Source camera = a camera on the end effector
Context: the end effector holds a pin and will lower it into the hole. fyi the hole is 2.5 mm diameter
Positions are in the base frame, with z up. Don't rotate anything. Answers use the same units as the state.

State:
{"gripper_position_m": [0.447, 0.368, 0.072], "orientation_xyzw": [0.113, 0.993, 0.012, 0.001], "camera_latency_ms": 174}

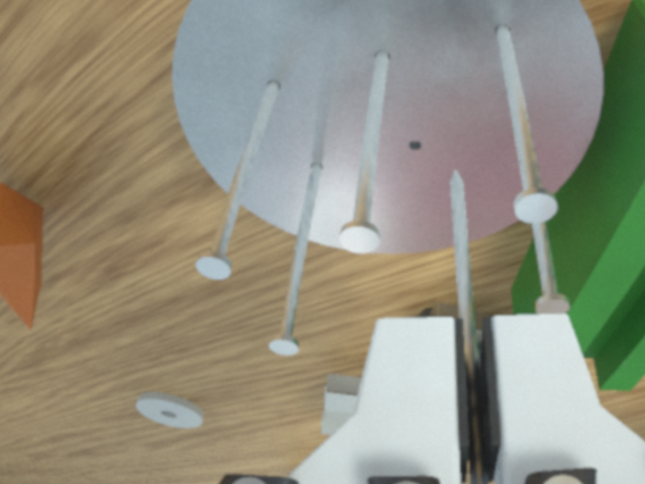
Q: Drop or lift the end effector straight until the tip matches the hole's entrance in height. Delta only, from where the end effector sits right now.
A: [0.000, 0.000, -0.011]
